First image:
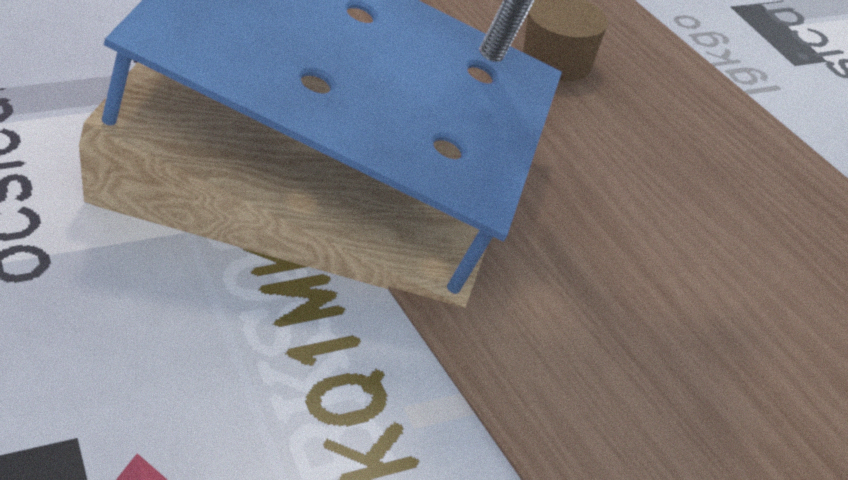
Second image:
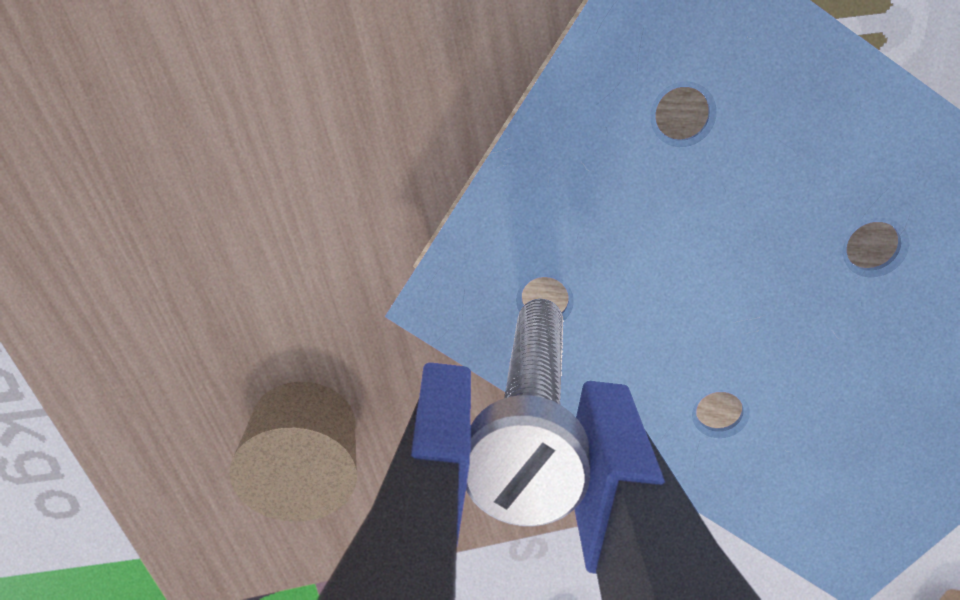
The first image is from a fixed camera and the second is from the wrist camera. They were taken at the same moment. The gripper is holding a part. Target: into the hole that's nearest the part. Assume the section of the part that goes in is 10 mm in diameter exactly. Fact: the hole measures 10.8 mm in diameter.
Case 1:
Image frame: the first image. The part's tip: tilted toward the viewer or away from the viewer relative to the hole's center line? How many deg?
away, 1°
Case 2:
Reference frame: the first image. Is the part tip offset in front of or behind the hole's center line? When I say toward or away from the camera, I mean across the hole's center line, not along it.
behind
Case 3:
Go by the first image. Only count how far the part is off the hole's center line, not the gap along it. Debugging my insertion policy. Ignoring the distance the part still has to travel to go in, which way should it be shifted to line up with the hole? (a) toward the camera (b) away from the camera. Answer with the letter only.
a
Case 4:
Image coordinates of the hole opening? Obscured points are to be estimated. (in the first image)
(482, 71)
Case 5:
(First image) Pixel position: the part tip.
(490, 54)
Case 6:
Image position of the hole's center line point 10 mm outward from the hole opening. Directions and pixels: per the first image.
(492, 51)
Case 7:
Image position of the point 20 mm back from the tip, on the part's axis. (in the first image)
(512, 11)
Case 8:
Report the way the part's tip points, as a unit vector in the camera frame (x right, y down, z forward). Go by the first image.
[-0.35, 0.65, 0.68]
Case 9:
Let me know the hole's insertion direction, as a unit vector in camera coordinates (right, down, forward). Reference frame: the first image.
[-0.36, 0.65, 0.67]
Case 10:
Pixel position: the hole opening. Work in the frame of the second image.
(544, 301)
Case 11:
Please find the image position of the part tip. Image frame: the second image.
(540, 318)
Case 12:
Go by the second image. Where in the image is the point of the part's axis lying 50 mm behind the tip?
(527, 443)
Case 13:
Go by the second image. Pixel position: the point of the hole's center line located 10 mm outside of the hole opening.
(542, 318)
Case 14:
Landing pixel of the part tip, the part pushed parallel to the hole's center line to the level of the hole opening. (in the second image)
(542, 304)
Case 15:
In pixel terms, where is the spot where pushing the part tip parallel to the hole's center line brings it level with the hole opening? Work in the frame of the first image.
(482, 70)
